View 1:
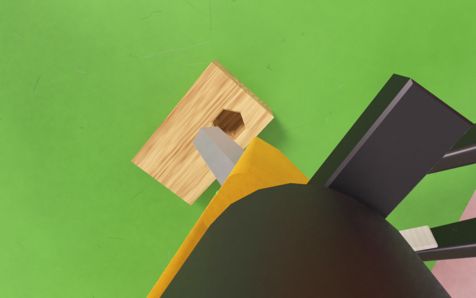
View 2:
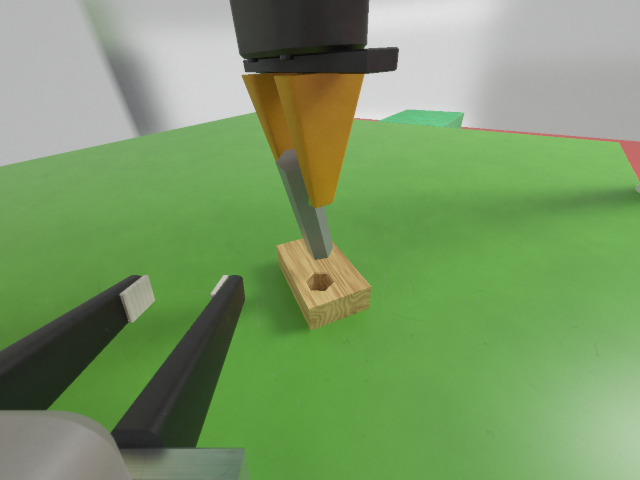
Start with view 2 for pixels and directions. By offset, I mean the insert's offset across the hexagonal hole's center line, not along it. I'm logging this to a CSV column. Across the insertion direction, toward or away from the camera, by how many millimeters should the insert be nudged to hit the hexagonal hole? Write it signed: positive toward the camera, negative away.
10.2

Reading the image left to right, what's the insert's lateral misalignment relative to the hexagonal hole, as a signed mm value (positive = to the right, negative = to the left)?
+2.3 mm

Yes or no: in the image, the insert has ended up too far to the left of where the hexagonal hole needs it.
No

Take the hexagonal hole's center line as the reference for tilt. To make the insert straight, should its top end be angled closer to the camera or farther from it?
It should be angled farther from the camera.

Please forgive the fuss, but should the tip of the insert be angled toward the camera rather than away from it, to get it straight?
Yes

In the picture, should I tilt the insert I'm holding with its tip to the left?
Yes

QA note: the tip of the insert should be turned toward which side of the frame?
Left

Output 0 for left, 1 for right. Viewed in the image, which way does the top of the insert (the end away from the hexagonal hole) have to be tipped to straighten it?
1

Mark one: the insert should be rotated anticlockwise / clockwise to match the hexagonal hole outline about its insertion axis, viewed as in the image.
clockwise

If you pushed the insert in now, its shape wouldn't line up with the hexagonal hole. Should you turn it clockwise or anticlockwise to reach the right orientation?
Turn it clockwise.

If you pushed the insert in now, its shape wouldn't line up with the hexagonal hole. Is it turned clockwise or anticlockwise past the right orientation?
It's turned anticlockwise past it.
